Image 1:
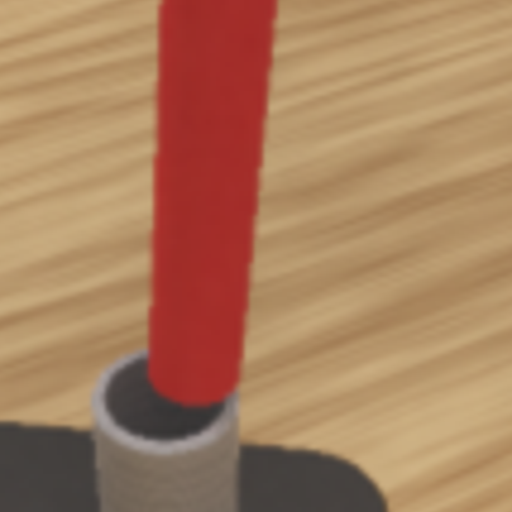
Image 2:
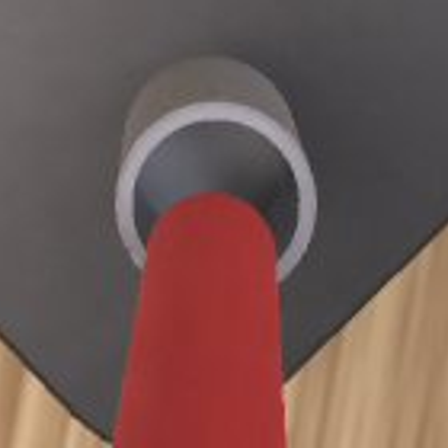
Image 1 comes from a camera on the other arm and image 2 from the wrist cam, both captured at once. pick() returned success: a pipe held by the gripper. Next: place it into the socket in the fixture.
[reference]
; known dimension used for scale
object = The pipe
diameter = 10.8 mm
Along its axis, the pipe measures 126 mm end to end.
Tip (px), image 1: (194, 370)
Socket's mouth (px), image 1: (165, 396)
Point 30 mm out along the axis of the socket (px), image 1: (159, 186)
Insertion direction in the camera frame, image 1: [-0.05, 0.65, 0.76]
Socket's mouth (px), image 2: (216, 204)
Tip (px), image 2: (211, 257)
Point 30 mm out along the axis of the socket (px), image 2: (225, 290)
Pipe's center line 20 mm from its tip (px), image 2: (206, 329)
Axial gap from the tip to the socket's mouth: 2.0 mm
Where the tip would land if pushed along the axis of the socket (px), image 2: (210, 251)
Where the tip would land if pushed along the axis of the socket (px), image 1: (194, 383)
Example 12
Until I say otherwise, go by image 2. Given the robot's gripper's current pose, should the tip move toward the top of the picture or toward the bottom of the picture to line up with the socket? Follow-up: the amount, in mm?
Up, 3.9 mm
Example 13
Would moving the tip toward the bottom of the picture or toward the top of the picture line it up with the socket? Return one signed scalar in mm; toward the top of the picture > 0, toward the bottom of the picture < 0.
+3.9
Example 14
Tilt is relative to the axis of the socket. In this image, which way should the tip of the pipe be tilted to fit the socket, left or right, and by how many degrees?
Left, 2 degrees
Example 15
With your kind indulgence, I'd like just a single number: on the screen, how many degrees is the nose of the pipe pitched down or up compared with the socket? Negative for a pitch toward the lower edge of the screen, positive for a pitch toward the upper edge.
+2°
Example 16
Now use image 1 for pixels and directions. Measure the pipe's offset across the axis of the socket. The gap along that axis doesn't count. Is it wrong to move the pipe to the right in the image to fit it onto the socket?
Yes
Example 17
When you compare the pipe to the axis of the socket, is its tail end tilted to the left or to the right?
Right
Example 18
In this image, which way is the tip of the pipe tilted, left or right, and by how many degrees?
Left, 3 degrees
